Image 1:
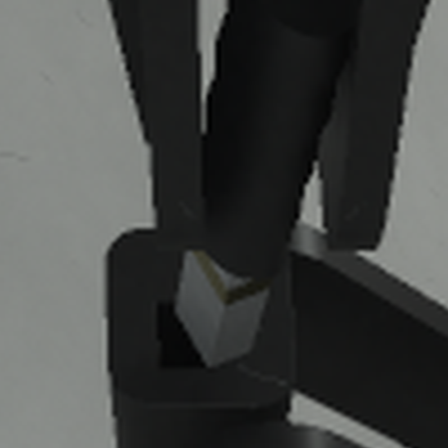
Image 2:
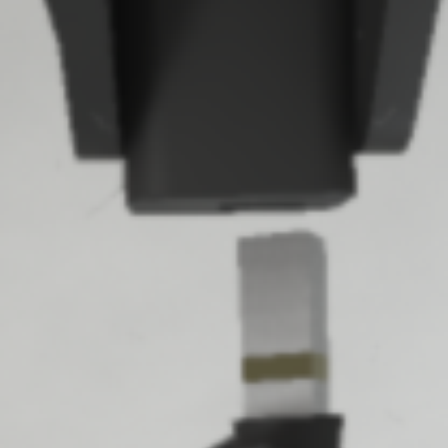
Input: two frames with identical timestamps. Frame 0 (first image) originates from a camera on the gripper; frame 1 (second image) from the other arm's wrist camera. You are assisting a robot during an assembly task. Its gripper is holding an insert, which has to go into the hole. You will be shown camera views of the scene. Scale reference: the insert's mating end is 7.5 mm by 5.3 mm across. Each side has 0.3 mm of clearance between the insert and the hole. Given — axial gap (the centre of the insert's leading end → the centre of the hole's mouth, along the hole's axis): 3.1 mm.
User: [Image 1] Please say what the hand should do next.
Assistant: Swing the insert's back end 7° to the left, pivoting on its leading end. Roll it 27° clockwise, as seen from its back end. Shift the insert 0.003 m to the left and 0.002 m away from the viewer. Then push it straight in.

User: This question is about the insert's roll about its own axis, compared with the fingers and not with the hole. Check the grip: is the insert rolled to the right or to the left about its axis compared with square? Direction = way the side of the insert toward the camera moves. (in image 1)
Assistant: right

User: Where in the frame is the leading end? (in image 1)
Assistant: (212, 332)

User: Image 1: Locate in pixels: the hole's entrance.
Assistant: (184, 334)

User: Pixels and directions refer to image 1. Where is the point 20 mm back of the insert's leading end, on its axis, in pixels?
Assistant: (242, 206)

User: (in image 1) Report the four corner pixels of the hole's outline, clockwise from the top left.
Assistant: (156, 300), (210, 301), (213, 367), (159, 367)

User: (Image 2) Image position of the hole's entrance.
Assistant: (260, 207)

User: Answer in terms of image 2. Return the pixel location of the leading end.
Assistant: (281, 237)

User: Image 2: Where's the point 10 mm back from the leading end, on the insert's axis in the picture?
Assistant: (285, 343)

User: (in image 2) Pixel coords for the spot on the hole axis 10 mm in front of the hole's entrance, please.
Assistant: (263, 312)

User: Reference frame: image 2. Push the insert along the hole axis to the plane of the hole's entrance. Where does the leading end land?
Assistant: (280, 204)

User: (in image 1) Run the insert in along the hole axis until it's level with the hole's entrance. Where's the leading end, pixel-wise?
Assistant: (212, 348)

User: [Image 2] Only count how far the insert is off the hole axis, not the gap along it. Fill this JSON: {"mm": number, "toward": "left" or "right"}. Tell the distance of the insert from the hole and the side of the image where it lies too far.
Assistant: {"mm": 2, "toward": "right"}

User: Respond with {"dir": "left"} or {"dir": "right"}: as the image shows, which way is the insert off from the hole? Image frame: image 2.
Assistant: {"dir": "right"}
